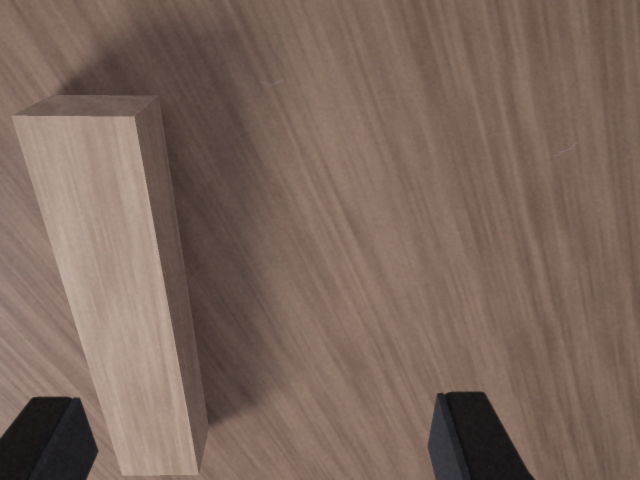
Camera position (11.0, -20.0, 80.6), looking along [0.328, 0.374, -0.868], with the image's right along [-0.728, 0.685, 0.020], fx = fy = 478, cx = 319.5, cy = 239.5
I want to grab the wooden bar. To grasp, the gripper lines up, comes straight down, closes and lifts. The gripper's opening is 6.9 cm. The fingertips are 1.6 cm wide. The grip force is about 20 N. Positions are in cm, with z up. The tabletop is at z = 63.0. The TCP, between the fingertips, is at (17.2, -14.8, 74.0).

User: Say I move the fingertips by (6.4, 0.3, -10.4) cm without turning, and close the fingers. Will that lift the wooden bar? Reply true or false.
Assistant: false
